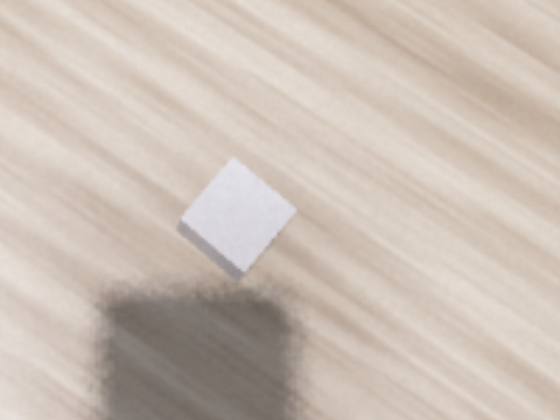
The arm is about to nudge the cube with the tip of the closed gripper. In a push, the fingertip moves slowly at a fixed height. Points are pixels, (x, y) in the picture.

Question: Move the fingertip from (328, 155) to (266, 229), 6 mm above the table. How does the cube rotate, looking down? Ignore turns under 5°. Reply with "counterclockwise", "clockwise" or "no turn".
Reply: clockwise
